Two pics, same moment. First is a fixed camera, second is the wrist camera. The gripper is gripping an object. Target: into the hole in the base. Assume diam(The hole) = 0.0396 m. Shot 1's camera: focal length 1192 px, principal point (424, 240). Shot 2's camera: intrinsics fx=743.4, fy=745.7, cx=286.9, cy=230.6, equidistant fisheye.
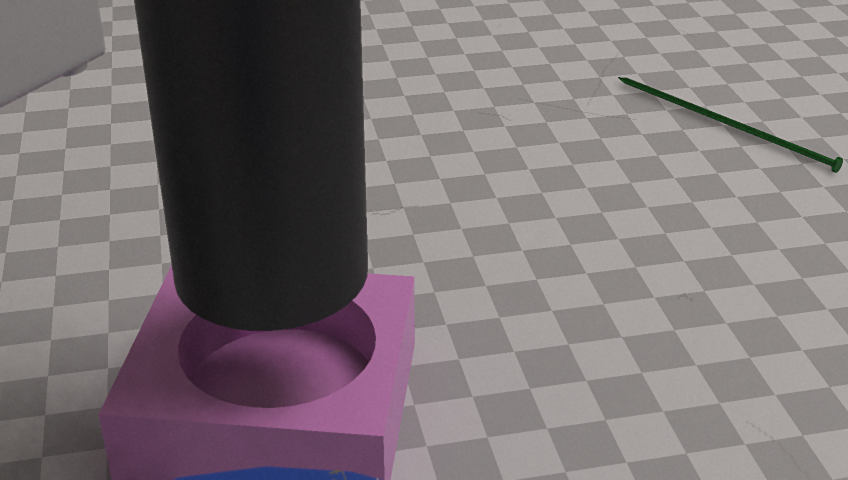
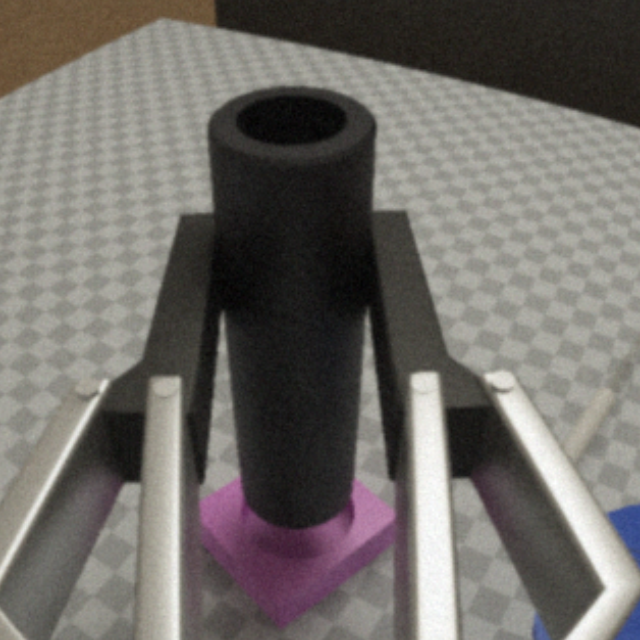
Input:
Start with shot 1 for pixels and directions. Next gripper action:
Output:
It's lined up and straight, so guide it straight in.
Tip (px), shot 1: (271, 271)
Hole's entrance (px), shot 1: (277, 341)
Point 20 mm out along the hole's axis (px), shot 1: (270, 259)
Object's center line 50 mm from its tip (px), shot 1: (251, 30)
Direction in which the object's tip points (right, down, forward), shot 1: [0.00, 0.83, 0.56]
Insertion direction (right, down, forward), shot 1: [0.00, 0.83, 0.56]
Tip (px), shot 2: (297, 482)
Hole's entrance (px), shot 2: (297, 510)
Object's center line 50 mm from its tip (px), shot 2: (295, 379)
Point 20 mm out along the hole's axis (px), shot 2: (297, 477)
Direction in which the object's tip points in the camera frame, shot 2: [0.02, 0.82, 0.58]
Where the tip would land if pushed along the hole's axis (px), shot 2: (297, 510)
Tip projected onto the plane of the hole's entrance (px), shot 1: (277, 341)
